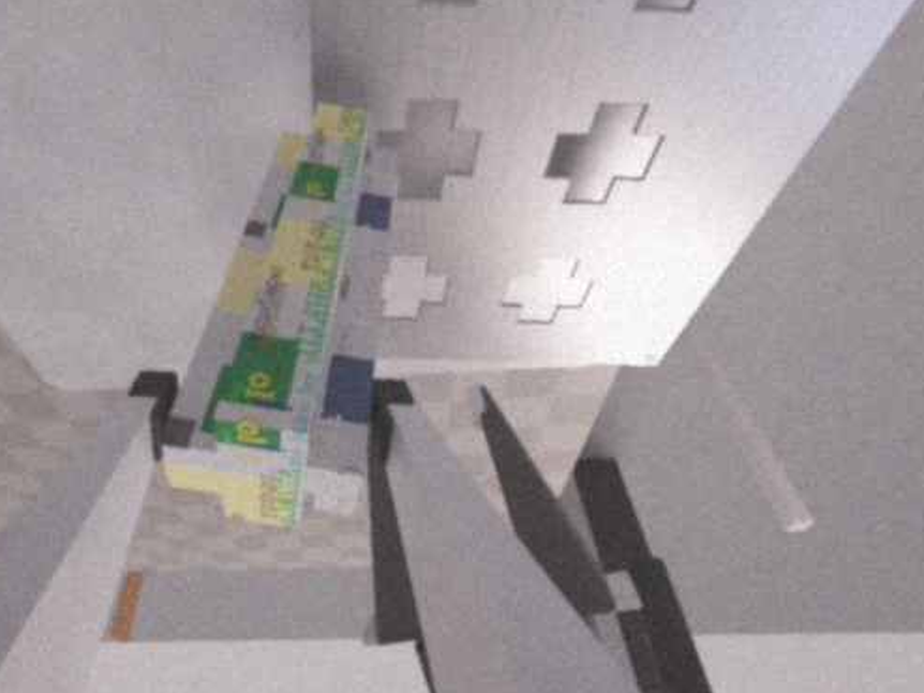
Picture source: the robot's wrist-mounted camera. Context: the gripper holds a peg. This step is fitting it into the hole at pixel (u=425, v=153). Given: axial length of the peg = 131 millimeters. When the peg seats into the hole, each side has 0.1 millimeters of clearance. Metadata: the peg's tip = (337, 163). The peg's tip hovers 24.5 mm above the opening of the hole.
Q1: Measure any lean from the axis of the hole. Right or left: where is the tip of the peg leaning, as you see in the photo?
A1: right
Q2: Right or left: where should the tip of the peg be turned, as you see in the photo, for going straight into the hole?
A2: left
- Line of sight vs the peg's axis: 29°
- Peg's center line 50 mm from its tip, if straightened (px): (335, 247)
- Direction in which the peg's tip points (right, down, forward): [0.12, -0.76, 0.64]
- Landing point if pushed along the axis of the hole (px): (338, 132)
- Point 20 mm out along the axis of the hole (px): (430, 179)
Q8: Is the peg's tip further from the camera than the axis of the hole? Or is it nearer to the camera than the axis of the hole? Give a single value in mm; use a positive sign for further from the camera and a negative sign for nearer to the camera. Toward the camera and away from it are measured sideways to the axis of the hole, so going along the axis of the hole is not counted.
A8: -14
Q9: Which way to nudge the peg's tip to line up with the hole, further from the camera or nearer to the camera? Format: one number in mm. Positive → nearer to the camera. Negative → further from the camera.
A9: -14
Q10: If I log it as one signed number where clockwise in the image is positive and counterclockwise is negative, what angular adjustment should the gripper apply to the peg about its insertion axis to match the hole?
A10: -5°
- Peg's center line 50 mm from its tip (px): (317, 246)
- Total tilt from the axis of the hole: 6°
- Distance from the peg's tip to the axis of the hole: 36 mm
